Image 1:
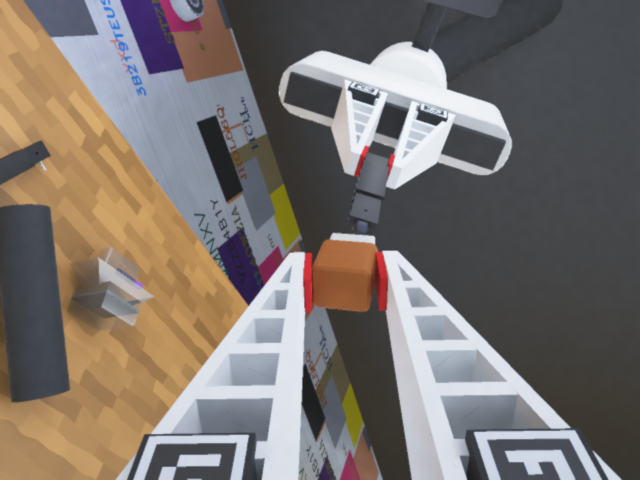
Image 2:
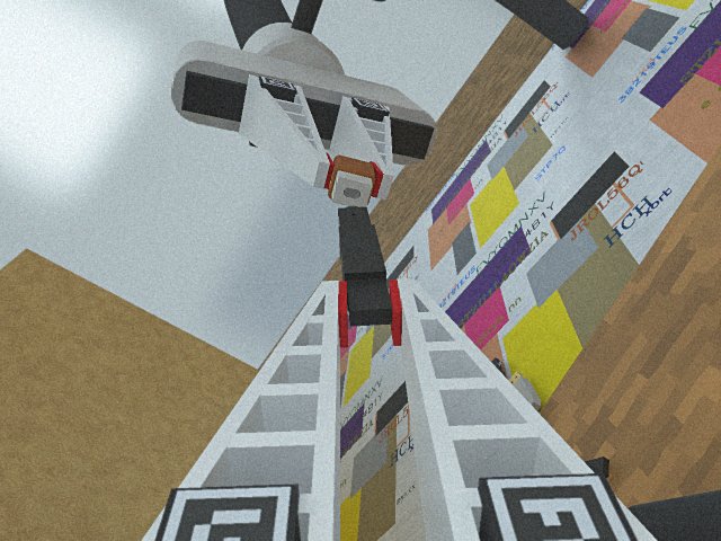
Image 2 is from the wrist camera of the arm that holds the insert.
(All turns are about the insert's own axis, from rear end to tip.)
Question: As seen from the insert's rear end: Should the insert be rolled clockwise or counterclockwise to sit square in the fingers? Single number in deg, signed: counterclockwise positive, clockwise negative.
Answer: 0
